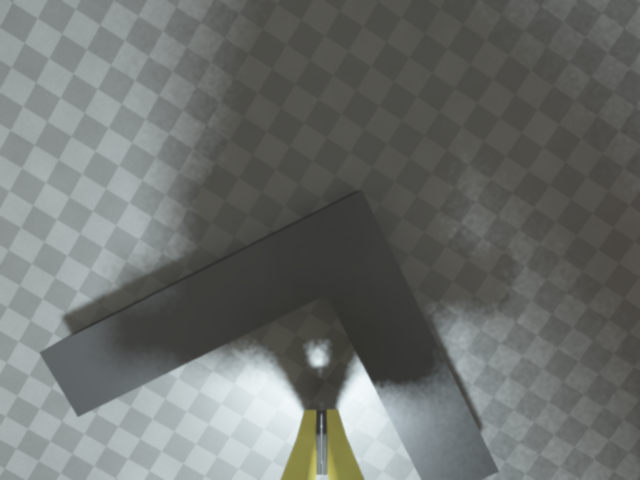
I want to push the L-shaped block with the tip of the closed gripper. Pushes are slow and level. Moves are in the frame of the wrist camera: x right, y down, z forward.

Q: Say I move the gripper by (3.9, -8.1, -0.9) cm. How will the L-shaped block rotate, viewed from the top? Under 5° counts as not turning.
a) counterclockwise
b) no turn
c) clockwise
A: a
